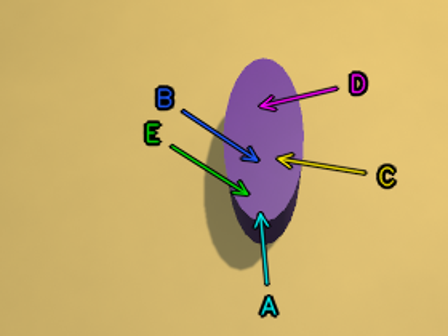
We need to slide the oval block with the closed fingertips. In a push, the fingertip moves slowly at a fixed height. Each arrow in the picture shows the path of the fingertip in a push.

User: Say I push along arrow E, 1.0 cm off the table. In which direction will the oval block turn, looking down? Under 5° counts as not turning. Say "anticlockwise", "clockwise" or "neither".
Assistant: anticlockwise
